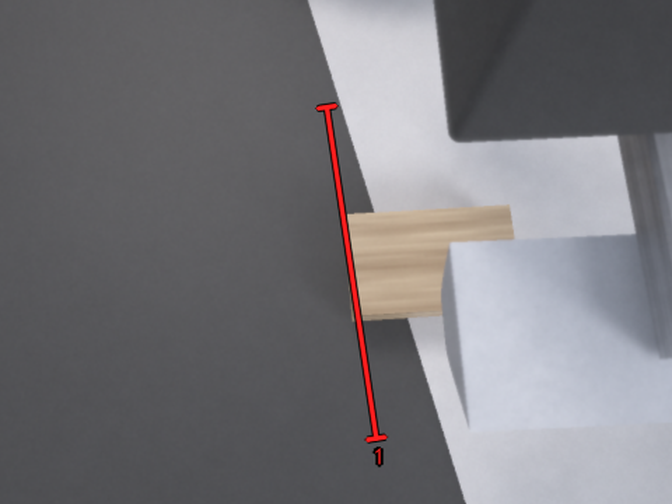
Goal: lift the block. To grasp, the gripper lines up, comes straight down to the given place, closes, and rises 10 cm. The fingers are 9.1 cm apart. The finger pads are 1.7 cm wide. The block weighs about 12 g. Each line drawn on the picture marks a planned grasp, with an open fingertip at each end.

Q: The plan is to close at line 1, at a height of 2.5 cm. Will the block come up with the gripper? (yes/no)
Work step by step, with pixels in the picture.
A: Open fingertips: (326, 107) and (376, 438)
Way in: clear.
Between the pads: nothing. They close 1.0 cm short of it.
Answer: no
